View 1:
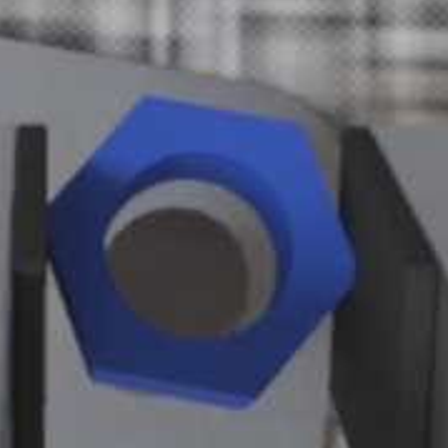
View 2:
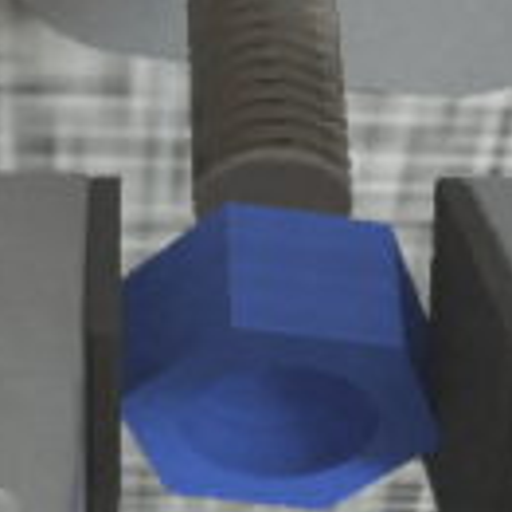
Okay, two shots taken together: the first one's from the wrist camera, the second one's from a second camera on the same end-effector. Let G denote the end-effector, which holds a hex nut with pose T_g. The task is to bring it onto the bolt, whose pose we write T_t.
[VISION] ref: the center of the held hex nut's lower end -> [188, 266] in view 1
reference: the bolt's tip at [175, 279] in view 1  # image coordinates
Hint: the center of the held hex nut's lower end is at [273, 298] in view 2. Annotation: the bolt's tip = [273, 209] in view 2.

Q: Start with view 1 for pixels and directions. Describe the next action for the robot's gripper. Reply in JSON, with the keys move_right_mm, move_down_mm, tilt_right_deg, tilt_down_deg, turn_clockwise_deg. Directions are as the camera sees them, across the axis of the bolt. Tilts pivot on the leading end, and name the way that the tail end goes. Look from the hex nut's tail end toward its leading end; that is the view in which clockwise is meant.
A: {"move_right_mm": -0.4, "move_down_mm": -0.2, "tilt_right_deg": 0, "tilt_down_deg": 0, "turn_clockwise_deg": 0}
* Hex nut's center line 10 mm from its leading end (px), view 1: [199, 244]
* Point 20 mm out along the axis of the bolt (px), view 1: [196, 237]
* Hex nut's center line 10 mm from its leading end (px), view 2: [280, 421]
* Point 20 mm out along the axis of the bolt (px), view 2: [287, 448]
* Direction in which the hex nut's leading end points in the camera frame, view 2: [0.00, -0.72, 0.69]
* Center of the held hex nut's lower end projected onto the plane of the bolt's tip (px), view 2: [268, 208]
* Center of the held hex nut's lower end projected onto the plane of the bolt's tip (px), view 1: [180, 281]
